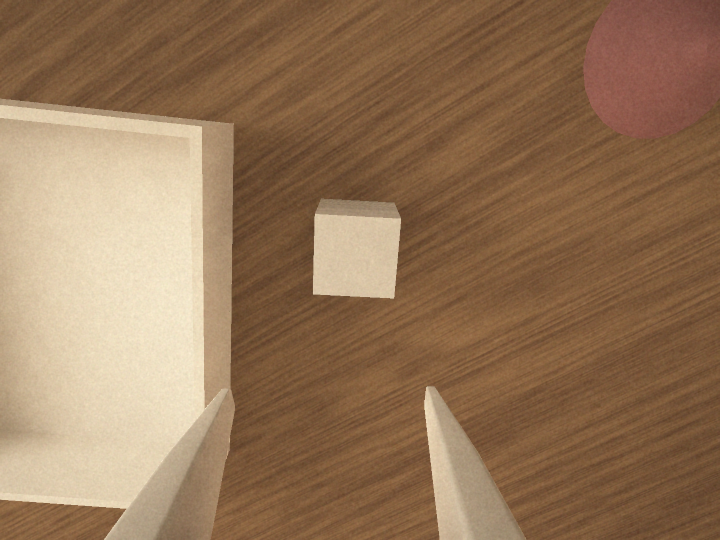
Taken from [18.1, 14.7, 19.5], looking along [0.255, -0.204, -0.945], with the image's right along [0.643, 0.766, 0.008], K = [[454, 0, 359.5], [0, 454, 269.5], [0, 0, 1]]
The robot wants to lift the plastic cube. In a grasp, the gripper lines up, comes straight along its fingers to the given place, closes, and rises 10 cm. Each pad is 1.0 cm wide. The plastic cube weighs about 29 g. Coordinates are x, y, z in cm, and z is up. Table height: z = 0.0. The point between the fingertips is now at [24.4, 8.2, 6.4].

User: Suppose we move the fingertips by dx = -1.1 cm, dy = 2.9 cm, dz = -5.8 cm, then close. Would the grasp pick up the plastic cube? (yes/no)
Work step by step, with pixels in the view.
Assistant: Open fingertips: [295, 267] and [442, 266]
Their height above the table: 0.6 cm
Way in: clear.
The fingers overlap it by 2.6 cm from their tips.
Width at the pads: 3.1 cm
Once gripped, the pads press on it head-on.
Weight: about 29 g
Center of mass: [355, 245]
The pads can hold that.
Answer: yes

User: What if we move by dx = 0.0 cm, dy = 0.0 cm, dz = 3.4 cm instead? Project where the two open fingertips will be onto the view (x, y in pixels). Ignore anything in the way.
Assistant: [200, 473] and [443, 469]

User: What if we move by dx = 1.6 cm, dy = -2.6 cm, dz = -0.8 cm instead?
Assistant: [220, 451] and [393, 449]

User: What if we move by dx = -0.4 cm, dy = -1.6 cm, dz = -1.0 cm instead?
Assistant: [200, 398] and [379, 396]

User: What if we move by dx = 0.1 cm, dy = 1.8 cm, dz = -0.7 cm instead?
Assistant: [276, 358] and [464, 356]
